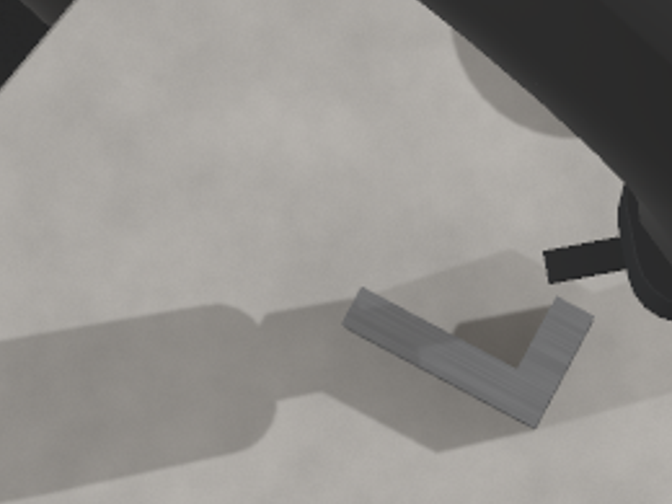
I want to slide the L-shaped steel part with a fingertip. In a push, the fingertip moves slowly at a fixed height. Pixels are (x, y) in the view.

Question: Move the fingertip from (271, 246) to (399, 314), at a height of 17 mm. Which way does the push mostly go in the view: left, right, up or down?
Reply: right

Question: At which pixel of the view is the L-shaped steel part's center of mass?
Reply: (479, 355)

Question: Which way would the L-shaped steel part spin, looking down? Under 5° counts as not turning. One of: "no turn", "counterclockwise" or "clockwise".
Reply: no turn
